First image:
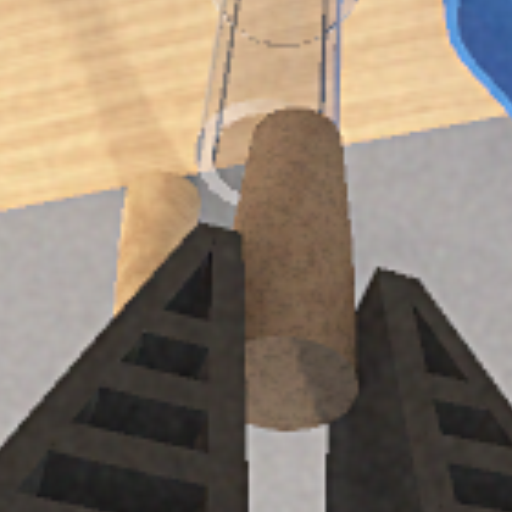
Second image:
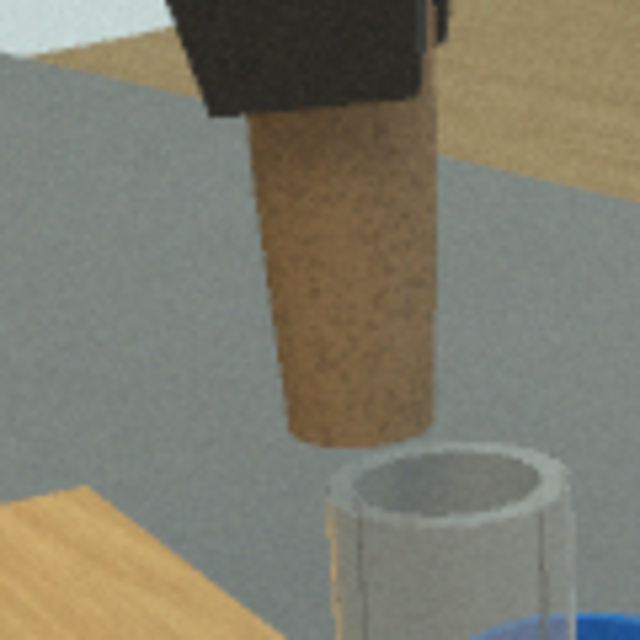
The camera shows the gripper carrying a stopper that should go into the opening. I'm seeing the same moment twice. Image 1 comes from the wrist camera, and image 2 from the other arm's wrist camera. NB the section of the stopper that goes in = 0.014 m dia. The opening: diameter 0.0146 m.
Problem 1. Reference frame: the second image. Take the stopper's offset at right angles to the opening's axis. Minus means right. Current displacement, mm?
6.5 mm

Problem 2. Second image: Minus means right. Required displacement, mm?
-6.5 mm

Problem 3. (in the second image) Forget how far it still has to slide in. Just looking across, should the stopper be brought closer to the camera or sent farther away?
closer

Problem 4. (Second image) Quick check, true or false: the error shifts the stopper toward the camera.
False
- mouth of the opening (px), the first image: (267, 158)
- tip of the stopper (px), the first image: (296, 144)
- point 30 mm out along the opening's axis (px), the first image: (253, 326)
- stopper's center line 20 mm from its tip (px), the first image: (290, 254)
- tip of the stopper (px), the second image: (361, 424)
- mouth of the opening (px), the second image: (447, 482)
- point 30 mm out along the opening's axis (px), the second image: (427, 101)
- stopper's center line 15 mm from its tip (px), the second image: (349, 237)
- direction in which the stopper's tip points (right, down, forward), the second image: [0.07, 0.92, 0.37]
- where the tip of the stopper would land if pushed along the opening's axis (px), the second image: (364, 475)
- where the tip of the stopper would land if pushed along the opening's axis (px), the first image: (298, 123)
